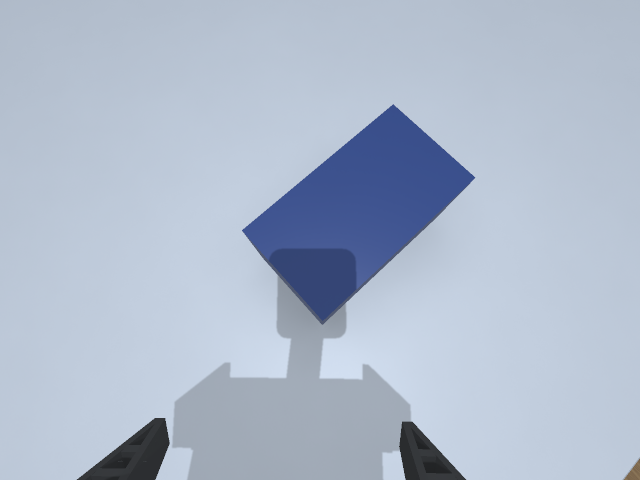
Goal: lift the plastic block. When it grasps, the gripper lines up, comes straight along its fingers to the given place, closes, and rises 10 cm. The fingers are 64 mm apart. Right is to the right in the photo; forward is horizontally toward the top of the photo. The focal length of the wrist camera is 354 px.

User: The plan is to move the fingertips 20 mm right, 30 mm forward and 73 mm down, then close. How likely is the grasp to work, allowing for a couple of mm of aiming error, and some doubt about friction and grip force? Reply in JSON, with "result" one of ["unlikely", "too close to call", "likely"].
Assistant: {"result": "unlikely"}
